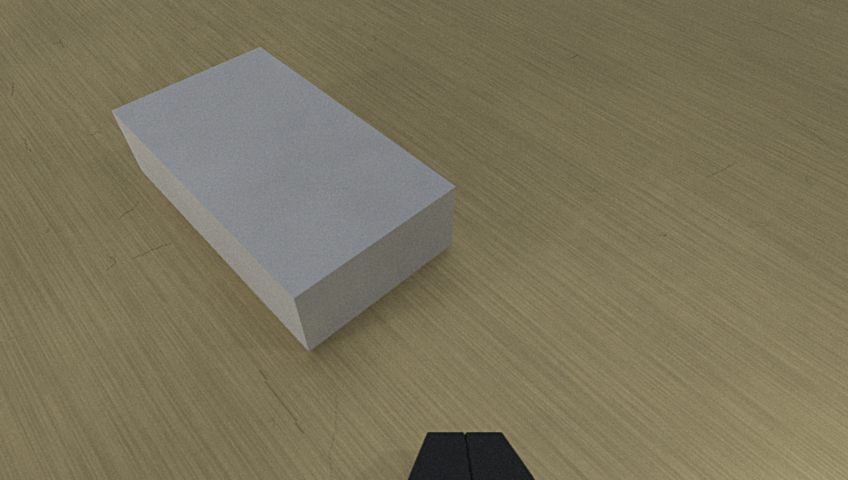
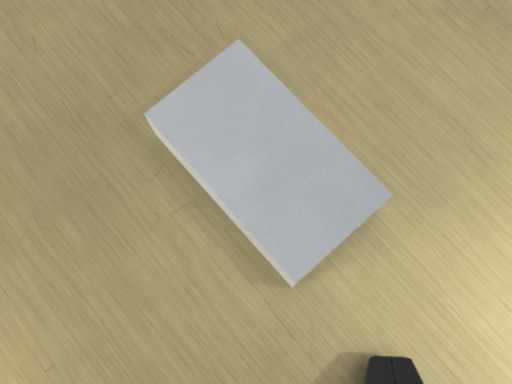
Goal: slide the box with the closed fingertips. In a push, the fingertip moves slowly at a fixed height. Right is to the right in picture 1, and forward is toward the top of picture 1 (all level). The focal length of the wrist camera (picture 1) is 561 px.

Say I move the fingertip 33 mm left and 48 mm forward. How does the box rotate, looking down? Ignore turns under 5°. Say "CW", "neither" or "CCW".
neither

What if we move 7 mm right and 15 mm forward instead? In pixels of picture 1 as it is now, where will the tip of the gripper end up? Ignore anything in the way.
[490, 389]
